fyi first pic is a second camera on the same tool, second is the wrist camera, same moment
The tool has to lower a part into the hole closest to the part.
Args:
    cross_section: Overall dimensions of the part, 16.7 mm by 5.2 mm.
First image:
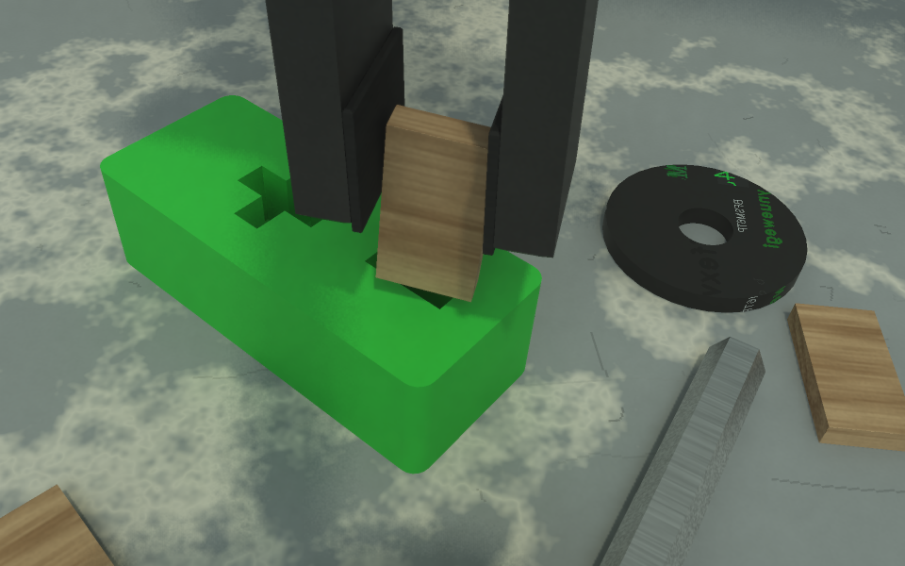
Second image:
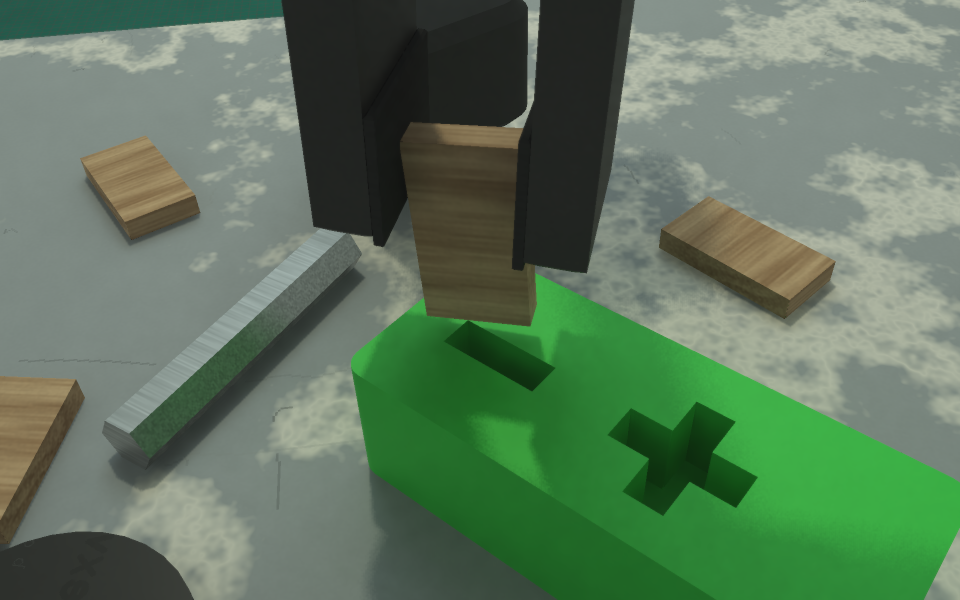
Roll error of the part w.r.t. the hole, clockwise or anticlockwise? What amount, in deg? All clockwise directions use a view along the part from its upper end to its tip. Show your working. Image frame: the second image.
Across its tip, its midline runs from x=431, y=305 to x=533, y=315
Matched to the hole, that would run from x=442, y=291 to x=524, y=330
So it's rolled about 25° anticlockwise
Final answer: anticlockwise, 25°

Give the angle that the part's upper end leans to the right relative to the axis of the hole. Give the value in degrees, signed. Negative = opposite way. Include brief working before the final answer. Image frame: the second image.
Tip at x=481, y=310
30 mm back along its center line: x=464, y=146
If it were straight, that would be at x=475, y=149
The difference has a component of 11.4 px to the left
At about 7.34 px/mm, that's 11.4 / 7.34 = 1.6 mm
Its upper end leans asin(1.6 / 30) = 3° that way, so its tip points to the right
Final answer: -3

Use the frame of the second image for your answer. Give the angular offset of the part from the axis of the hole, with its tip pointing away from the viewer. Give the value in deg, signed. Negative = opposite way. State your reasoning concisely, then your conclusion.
If it were straight, the part would be seen about 47° from end-on
It's seen about 48° from end-on
Its upper end leans 48 - 47 = 1° away from the viewer, so its tip points toward the viewer
Final answer: -1

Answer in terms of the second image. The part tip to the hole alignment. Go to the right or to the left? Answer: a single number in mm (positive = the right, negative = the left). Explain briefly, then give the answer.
Tip at x=481, y=310, hole at x=498, y=354
Gap along the axis ≈ 4.6 mm
Pushed straight in, it lands at x=482, y=331
Its miss has a component of 15.3 px to the left
Scale that way ≈ 6.29 px/mm
Offset = 15.3 / 6.29 = 2.4 mm
Final answer: 2.4

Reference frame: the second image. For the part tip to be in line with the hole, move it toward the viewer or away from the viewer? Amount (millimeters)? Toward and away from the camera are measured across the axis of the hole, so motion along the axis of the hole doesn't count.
toward, 5.3 mm
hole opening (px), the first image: x=412, y=275
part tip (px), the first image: x=427, y=279
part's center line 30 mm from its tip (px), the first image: x=445, y=138
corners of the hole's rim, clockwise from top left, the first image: x=364, y=261, x=387, y=244, x=462, y=290, x=439, y=309
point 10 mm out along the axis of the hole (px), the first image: x=414, y=233
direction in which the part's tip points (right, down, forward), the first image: [-0.11, 0.68, 0.73]
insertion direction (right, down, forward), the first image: [-0.06, 0.70, 0.71]
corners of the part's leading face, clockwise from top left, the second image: x=435, y=294, x=536, y=304, x=530, y=326, x=426, y=316
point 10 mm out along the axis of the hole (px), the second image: x=497, y=307
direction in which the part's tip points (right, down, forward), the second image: [0.08, 0.75, 0.65]
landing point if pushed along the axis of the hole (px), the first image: x=426, y=297
